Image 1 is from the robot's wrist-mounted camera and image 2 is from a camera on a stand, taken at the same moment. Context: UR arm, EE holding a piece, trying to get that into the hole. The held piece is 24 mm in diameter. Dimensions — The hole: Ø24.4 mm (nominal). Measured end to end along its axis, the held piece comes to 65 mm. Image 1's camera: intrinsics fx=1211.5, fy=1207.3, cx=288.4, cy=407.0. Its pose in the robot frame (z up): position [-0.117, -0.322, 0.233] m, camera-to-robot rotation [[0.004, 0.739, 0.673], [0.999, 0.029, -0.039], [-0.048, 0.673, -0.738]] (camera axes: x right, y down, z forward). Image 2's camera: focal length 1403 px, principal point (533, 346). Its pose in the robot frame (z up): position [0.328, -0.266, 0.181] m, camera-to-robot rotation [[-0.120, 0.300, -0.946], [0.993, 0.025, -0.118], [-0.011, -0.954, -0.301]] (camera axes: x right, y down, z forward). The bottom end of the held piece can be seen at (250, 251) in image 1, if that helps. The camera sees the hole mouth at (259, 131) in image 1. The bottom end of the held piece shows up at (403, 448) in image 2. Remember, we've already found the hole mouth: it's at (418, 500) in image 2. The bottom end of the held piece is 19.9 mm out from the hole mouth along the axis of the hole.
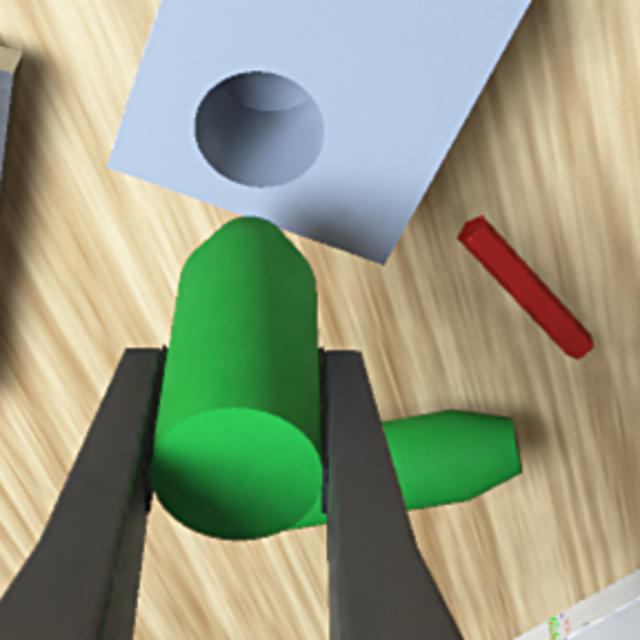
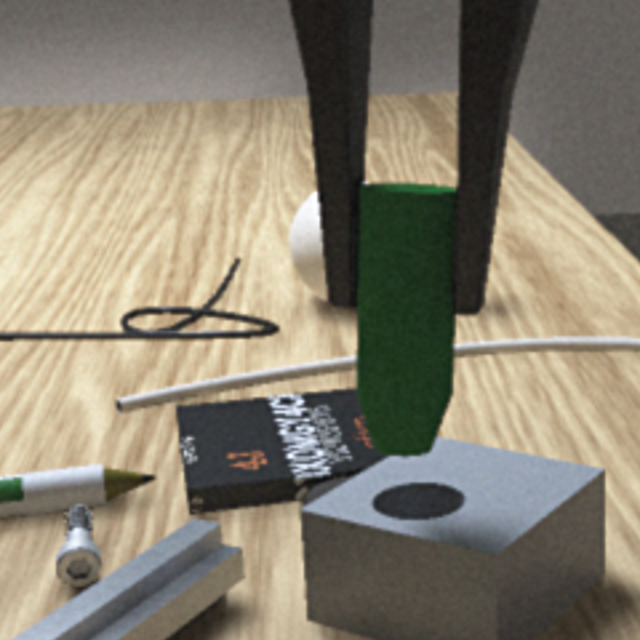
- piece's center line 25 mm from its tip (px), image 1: (245, 324)
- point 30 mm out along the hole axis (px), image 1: (247, 221)
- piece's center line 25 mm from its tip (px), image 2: (405, 350)
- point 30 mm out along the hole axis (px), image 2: (414, 392)
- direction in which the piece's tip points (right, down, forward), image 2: [-0.05, 0.98, 0.20]
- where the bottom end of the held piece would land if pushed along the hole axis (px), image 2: (406, 521)
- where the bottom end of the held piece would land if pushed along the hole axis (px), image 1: (257, 192)
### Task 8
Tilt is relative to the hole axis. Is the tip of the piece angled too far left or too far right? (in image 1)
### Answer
Too far left
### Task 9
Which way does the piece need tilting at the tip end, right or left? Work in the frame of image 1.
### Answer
Right
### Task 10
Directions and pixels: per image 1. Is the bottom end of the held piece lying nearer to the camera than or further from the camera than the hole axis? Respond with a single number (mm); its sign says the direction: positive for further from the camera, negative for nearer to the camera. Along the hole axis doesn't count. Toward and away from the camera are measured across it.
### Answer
13.2
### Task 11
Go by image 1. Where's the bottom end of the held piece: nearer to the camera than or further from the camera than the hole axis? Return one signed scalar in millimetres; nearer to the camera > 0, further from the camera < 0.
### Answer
-13.2
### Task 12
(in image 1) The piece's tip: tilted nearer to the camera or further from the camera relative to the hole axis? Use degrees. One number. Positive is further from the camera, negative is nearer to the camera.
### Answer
6
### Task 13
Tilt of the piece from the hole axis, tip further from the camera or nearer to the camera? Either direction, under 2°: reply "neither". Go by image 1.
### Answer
further
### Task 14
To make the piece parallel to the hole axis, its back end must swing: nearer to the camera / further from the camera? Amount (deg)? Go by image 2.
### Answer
5° nearer
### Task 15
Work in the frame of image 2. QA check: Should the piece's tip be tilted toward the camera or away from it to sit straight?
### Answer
The tip should be tilted 5° away from the camera.
